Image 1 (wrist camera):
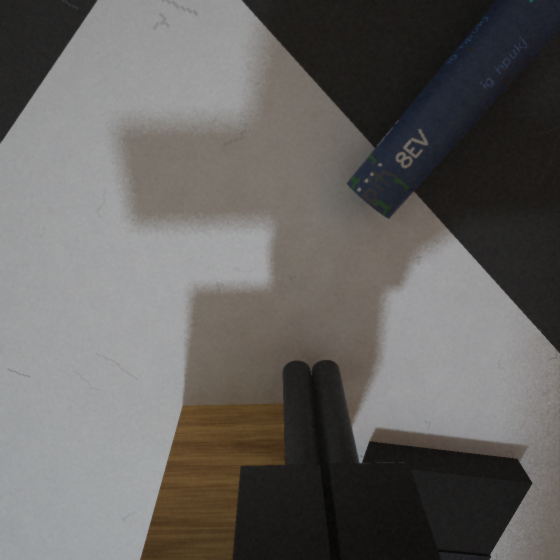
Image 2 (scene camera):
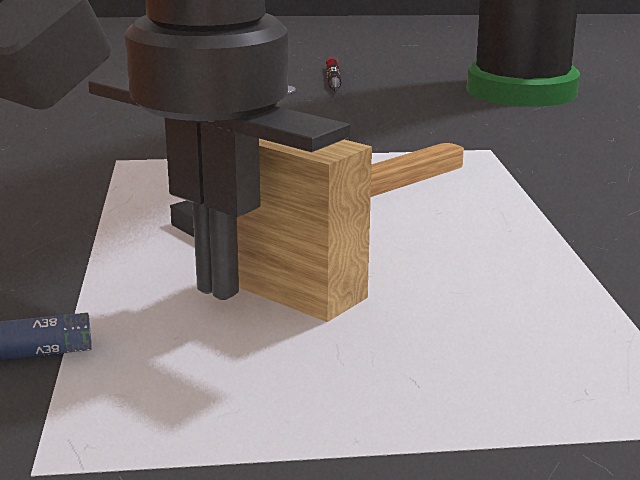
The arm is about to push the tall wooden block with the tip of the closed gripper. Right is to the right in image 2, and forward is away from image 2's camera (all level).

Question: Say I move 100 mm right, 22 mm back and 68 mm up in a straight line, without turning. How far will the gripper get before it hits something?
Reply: About 34 mm
